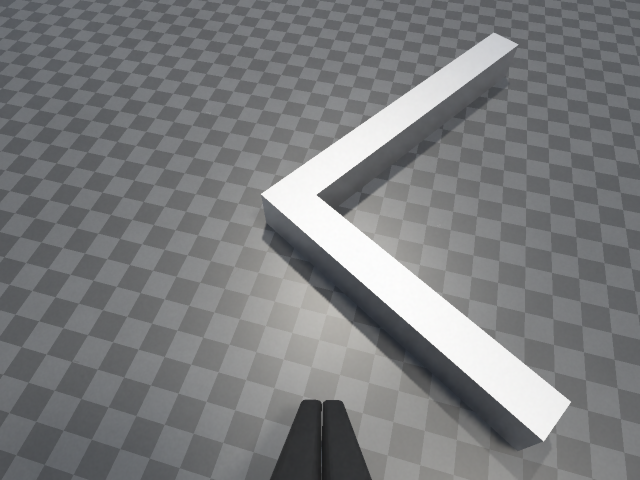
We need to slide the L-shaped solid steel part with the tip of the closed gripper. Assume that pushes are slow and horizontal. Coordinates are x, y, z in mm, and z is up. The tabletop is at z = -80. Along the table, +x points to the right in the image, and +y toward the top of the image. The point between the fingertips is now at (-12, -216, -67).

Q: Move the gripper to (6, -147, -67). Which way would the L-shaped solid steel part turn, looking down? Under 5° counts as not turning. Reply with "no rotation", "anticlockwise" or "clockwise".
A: no rotation

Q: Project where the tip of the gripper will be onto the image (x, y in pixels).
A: (371, 220)

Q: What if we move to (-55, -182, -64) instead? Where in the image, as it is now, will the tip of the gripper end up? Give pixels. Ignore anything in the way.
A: (192, 301)

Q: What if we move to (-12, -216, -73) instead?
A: (322, 416)

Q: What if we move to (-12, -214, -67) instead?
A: (322, 405)

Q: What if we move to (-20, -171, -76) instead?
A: (300, 289)

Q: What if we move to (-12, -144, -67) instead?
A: (321, 213)

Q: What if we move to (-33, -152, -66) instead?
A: (266, 228)
